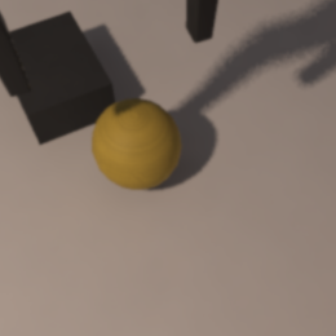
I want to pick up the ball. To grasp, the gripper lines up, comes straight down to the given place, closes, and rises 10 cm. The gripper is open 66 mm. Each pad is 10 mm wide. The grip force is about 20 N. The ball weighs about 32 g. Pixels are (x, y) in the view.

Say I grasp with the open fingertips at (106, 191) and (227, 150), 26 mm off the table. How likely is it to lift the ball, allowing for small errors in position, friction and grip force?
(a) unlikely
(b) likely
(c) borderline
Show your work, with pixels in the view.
Way in: clear.
The fingers overlap it by 13 mm from their tips.
They only catch its edge, so the first finger pushes it aside.
Answer: a
